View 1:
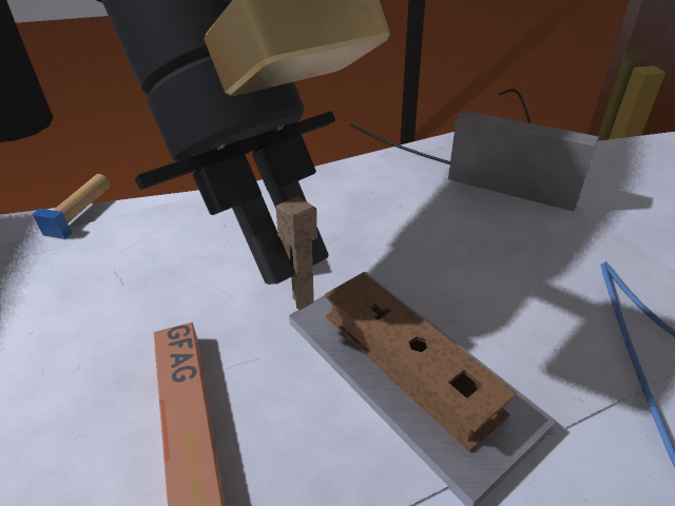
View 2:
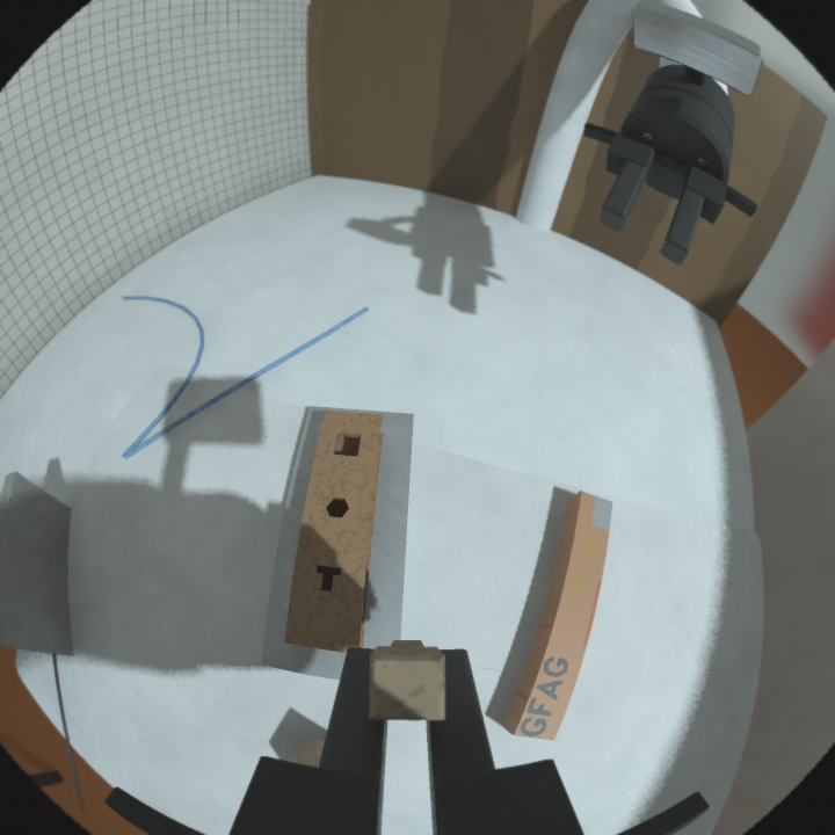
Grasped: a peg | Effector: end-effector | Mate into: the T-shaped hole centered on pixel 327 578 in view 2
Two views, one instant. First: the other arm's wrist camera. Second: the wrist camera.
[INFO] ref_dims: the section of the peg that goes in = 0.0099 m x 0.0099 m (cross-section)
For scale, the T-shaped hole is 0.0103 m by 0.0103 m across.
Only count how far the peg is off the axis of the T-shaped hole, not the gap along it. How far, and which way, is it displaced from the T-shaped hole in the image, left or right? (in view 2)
31.9 mm right
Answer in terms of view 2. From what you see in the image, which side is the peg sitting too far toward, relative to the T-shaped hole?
The right
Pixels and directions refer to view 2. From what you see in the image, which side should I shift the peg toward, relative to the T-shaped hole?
The left
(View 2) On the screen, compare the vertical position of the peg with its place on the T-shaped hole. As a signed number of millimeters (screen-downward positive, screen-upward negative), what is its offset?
+28.0 mm
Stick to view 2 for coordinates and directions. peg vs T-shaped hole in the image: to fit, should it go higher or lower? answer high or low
high
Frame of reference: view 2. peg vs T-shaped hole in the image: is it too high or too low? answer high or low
low
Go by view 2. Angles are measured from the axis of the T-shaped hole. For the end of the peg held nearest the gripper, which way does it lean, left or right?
left
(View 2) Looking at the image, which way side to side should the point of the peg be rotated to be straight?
Left
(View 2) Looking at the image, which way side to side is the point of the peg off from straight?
Right
